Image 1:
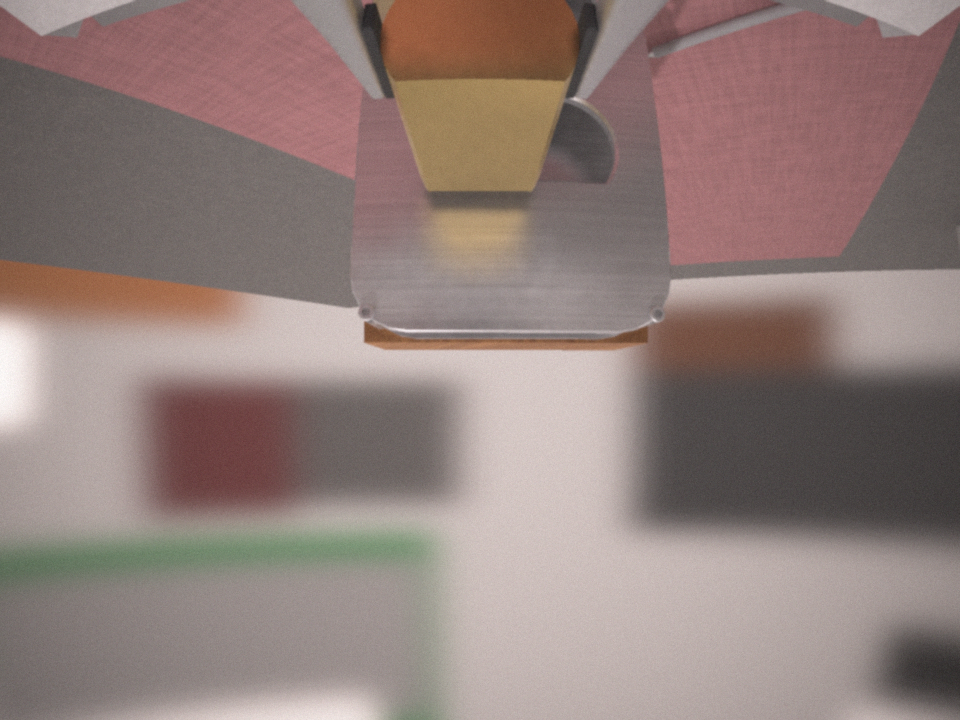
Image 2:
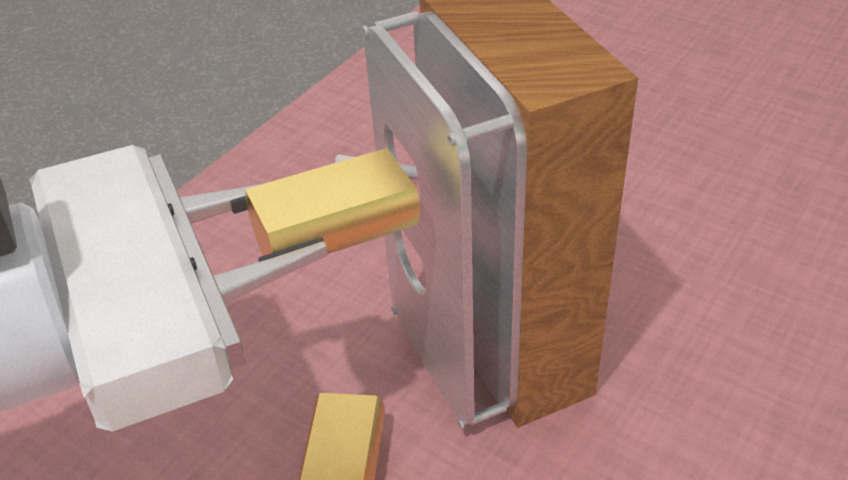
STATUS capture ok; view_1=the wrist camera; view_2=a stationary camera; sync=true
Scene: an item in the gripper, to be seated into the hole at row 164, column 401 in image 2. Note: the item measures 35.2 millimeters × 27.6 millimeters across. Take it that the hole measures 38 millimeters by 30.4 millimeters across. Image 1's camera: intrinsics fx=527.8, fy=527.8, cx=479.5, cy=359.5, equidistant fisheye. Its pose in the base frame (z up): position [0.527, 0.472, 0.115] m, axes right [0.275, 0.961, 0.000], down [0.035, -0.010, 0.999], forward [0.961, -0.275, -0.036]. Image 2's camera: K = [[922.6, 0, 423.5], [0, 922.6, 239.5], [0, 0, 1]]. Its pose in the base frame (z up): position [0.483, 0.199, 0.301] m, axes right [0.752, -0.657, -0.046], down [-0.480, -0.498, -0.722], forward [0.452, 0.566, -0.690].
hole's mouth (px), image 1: (556, 145)
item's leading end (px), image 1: (479, 157)
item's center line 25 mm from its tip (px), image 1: (479, 119)
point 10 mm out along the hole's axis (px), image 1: (561, 131)
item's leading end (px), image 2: (402, 186)
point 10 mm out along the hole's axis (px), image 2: (380, 171)
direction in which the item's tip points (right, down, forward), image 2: [0.91, -0.30, 0.30]
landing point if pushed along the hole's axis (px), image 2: (422, 179)
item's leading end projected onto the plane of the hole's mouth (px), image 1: (479, 170)

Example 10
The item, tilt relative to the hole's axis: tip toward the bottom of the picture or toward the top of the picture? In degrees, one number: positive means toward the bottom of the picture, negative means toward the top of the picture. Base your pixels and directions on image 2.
1

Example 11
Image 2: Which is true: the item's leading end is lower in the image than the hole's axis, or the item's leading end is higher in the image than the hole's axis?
lower

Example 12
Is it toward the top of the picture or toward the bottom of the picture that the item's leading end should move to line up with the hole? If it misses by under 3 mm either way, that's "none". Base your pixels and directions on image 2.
up

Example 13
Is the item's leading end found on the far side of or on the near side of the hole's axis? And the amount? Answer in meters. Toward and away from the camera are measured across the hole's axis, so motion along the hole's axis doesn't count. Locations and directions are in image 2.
0.0235 m to the near side

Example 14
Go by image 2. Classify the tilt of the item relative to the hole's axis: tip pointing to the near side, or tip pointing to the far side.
far side

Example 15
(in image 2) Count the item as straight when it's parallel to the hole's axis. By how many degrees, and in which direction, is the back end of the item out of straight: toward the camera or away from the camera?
2°, toward the camera

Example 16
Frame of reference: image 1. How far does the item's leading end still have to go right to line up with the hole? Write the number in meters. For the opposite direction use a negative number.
0.0212

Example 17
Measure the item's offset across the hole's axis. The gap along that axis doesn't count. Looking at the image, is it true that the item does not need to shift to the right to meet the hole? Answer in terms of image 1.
No
